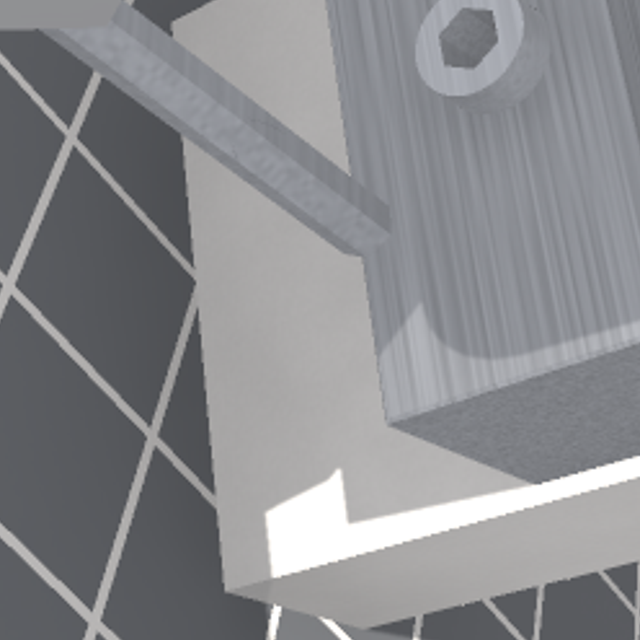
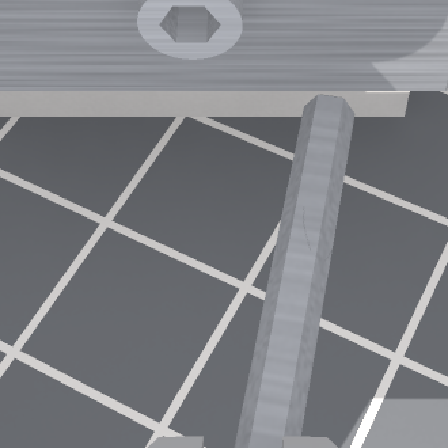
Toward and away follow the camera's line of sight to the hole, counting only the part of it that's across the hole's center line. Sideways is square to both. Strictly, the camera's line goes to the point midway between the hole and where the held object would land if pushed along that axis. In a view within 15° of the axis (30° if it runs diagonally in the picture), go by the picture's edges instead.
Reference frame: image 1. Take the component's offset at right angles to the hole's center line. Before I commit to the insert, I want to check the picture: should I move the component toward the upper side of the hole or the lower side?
Move it toward the upper side in the picture.
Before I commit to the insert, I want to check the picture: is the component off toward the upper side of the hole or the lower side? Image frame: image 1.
It's off toward the lower side in the picture.
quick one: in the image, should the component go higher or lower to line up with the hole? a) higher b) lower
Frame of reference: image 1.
a
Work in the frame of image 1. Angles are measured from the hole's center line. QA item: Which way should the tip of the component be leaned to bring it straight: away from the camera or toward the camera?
The tip should be leaned 8.6° away from the camera.
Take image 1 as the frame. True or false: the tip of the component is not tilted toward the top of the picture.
True
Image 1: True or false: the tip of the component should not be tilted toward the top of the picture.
False
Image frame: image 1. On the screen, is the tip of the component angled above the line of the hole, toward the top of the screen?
No
